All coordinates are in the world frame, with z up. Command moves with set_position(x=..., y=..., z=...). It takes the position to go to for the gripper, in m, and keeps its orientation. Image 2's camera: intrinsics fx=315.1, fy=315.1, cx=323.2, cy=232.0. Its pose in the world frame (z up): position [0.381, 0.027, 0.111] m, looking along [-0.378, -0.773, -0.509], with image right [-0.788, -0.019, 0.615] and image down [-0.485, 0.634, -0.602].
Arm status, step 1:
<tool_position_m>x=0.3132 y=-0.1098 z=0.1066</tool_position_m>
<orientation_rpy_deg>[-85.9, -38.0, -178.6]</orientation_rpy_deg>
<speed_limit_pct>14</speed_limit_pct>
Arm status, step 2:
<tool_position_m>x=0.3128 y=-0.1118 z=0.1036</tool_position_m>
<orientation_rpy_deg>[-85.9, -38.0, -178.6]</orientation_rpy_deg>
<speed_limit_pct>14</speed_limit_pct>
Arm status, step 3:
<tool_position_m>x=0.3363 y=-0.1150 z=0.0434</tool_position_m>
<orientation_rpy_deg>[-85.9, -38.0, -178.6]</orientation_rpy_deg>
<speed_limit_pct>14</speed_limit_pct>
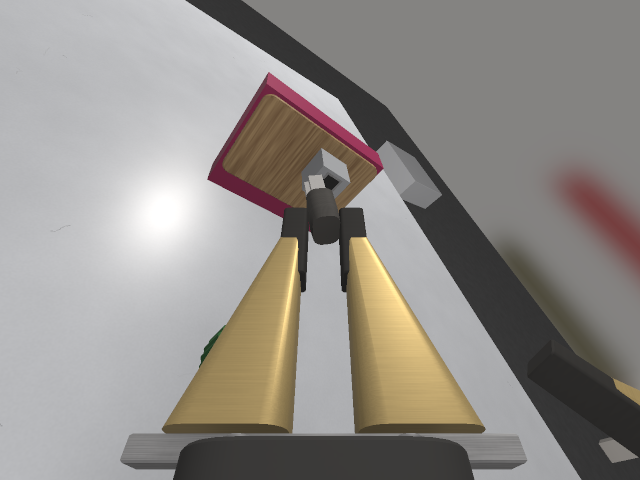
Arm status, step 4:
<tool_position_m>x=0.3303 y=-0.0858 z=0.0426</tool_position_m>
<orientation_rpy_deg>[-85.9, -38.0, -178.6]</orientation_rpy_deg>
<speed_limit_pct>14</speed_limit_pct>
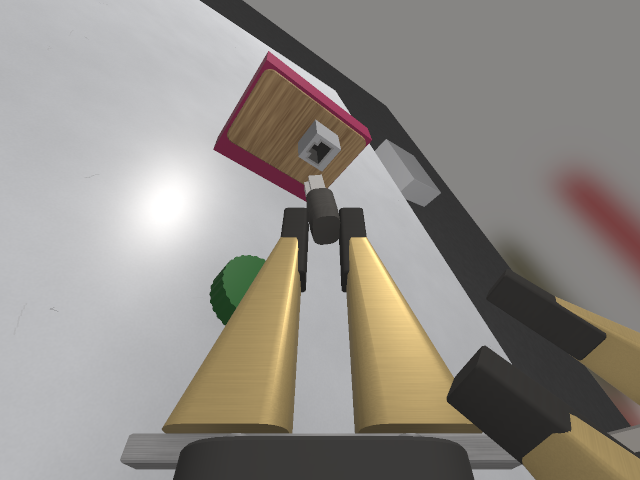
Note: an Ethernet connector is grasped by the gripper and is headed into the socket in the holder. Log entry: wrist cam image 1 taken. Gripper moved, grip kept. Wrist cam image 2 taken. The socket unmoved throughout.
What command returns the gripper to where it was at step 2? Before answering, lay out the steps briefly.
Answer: Now at x=0.3303 y=-0.0858 z=0.0426
Move by x=-0.0175 y=-0.0260 z=0.0610
x: 0.3303 - 0.0175 = 0.3128
y: -0.0858 - 0.0260 = -0.1118
z: 0.0426 + 0.0610 = 0.1036
Answer: set_position(x=0.3128, y=-0.1118, z=0.1036)
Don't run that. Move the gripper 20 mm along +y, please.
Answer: set_position(x=0.3303, y=-0.0658, z=0.0426)
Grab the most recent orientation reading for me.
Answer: [-85.9, -38.0, -178.6]
